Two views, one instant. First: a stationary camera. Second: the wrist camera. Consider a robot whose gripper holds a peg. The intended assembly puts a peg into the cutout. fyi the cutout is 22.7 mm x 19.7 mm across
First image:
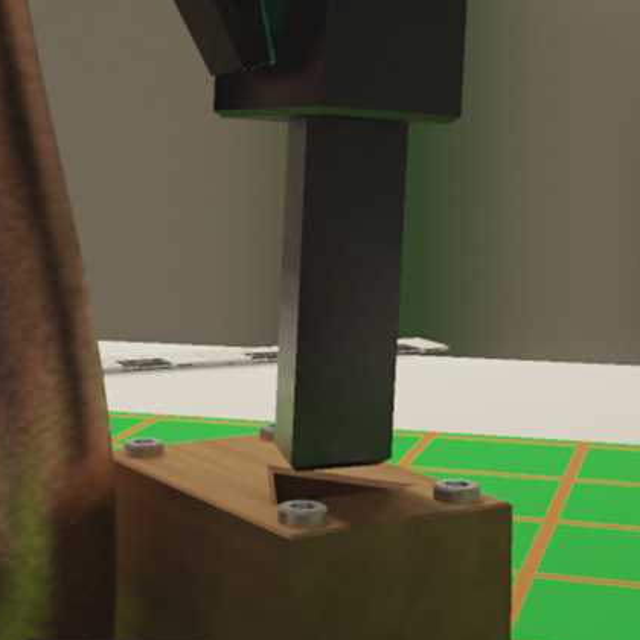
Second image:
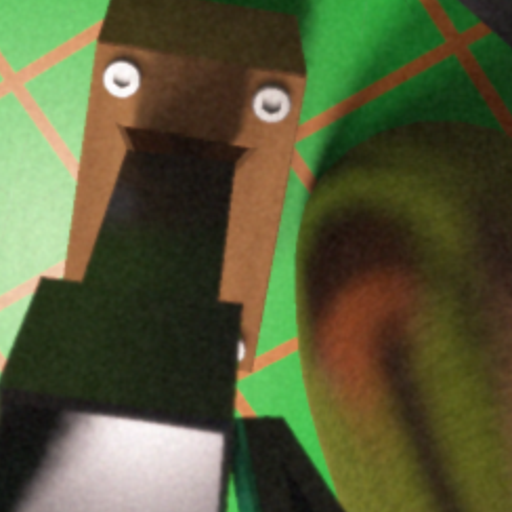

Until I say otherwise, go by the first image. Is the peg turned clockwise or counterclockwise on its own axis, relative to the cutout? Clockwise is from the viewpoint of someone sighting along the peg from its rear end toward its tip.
counterclockwise
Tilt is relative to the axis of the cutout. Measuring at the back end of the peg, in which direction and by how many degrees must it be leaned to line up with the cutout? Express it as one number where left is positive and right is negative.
+3°
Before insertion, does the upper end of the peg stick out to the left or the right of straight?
right
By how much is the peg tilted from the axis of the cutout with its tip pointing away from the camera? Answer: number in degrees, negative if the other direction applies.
-3
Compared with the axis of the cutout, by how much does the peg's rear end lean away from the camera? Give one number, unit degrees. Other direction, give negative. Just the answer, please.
3
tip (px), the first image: (318, 463)
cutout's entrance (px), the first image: (318, 484)
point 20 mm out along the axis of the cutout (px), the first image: (318, 352)
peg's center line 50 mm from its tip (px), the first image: (333, 129)
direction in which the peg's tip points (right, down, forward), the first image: [-0.04, 1.00, 0.06]
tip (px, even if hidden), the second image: (179, 181)
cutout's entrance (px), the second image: (180, 172)
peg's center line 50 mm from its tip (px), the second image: (138, 367)
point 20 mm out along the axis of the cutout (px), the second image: (175, 232)
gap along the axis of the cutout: 3.2 mm
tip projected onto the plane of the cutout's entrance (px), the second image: (180, 173)
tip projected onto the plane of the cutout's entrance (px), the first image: (318, 484)
